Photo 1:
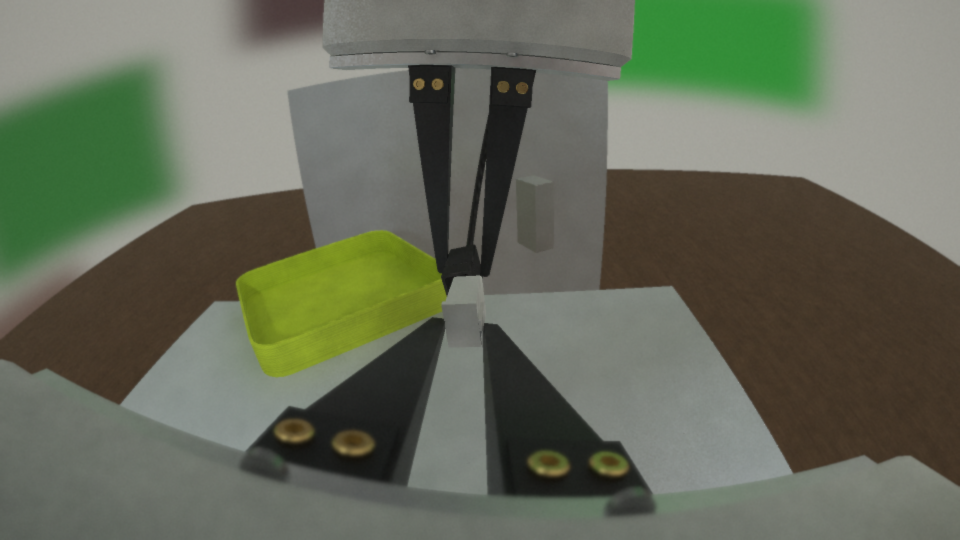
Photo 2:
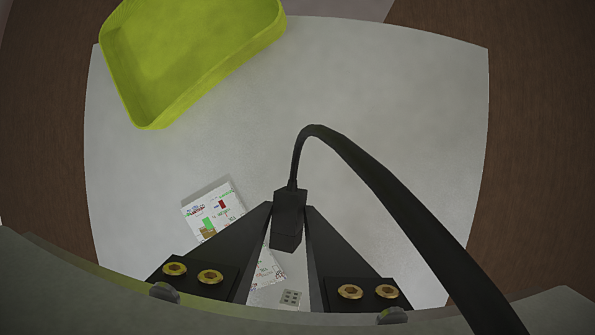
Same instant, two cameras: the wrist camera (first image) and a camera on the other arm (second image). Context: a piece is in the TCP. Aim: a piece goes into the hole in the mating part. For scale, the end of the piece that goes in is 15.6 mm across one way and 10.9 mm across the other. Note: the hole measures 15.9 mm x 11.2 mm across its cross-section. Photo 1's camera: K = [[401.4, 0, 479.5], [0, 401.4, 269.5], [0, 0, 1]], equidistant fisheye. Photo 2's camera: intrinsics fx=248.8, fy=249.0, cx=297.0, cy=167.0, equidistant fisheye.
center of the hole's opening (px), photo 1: (460, 291)
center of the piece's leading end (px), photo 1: (469, 294)
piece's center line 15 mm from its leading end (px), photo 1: (464, 314)
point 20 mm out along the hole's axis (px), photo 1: (455, 313)
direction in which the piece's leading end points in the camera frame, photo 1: [0.10, -0.42, 0.90]
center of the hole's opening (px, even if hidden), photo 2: (285, 245)
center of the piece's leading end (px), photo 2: (291, 297)
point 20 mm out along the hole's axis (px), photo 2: (282, 274)
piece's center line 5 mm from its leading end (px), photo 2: (289, 303)
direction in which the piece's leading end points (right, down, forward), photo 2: [0.15, -0.98, -0.11]
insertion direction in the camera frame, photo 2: [0.11, -0.99, -0.11]
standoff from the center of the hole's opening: 26.9 mm
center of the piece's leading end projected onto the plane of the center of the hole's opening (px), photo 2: (296, 256)
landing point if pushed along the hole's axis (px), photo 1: (474, 265)
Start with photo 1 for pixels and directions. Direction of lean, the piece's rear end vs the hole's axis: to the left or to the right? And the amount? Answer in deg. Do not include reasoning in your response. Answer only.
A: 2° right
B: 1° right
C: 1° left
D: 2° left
D
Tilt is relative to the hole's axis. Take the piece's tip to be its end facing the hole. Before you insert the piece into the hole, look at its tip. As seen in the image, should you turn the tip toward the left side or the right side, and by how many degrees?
The left side, 2 degrees
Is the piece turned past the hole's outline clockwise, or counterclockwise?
clockwise
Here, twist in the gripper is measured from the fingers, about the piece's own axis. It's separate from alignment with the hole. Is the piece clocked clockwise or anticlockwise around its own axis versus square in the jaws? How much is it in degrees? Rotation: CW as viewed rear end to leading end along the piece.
12° anticlockwise
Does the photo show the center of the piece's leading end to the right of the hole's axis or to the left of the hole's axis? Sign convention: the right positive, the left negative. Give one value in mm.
4.0
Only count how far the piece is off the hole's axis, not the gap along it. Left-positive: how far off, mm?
-4.0 mm
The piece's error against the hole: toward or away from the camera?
Toward
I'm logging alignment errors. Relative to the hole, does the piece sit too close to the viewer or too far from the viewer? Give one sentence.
It sits too close to the viewer.
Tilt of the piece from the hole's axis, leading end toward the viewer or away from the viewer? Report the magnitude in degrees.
1° toward
